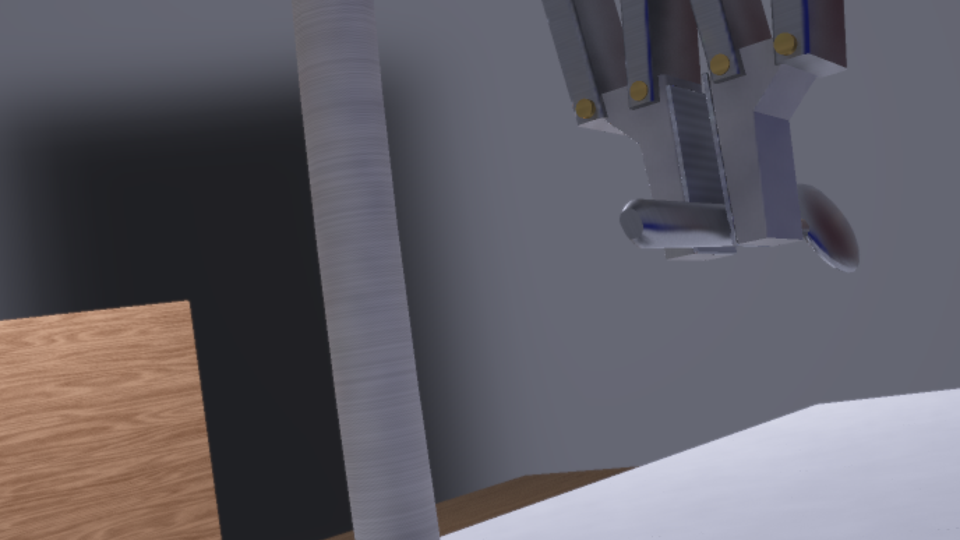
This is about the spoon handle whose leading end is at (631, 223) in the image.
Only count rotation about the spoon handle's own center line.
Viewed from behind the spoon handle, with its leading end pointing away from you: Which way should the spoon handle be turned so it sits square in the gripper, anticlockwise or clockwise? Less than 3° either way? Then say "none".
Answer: Anticlockwise
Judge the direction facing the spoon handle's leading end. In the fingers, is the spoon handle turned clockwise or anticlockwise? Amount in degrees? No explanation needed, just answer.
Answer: Anticlockwise, 17°
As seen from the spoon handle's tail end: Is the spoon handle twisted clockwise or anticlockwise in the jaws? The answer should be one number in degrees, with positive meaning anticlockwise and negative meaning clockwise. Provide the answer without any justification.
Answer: -17
